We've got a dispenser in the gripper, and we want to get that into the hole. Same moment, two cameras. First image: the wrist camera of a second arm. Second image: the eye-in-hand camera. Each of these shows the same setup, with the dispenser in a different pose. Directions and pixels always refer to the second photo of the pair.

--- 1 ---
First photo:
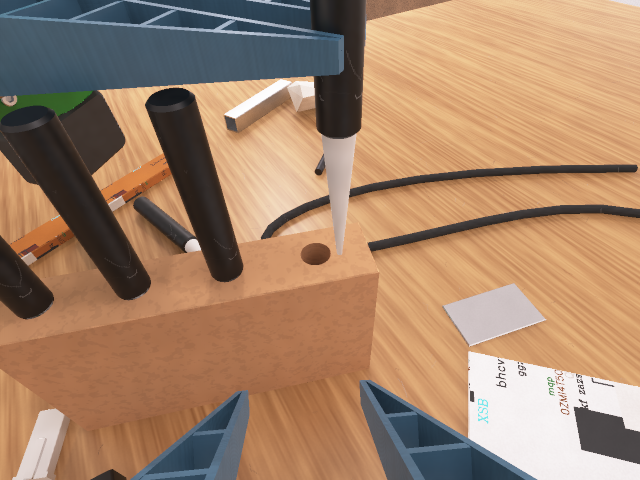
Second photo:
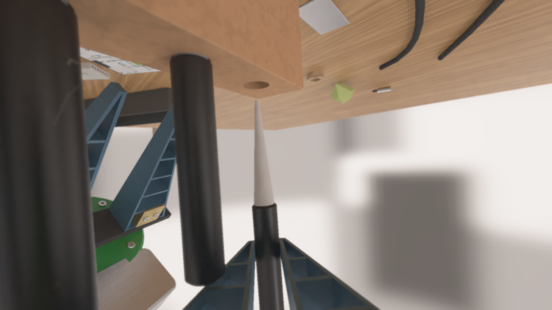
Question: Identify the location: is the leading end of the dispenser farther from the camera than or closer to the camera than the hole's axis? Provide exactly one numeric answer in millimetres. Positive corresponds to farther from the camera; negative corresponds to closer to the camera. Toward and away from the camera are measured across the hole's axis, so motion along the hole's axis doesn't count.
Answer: 9.5

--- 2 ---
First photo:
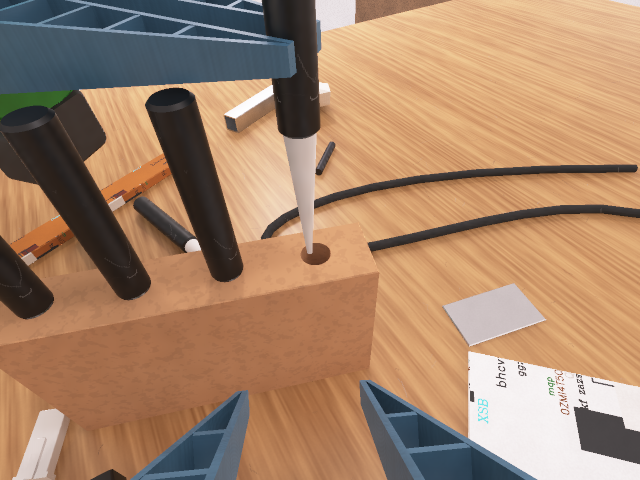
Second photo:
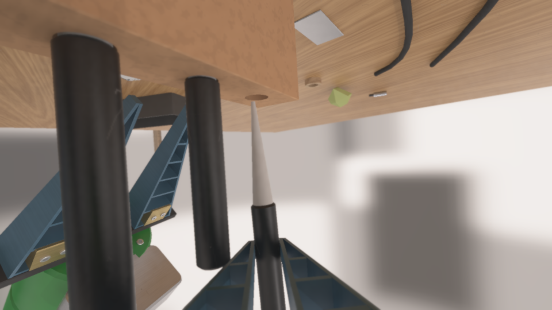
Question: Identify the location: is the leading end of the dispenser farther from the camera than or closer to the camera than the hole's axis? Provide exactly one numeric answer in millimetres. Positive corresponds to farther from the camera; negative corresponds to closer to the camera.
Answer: -1.4
